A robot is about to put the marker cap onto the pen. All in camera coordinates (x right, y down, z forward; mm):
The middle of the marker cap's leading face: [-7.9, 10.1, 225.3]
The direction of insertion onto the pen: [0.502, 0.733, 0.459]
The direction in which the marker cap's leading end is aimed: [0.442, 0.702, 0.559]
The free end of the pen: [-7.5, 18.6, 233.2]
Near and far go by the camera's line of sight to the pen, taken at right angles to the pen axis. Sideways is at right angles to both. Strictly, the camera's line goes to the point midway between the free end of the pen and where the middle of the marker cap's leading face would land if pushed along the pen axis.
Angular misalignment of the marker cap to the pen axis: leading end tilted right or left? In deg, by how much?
1° left

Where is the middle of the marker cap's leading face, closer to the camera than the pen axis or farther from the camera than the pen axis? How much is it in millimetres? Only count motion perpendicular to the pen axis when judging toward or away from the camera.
4.0 mm closer

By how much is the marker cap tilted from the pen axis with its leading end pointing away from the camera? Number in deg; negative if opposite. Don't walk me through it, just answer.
+7

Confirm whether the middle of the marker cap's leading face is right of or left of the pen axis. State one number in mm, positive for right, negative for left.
+4.2
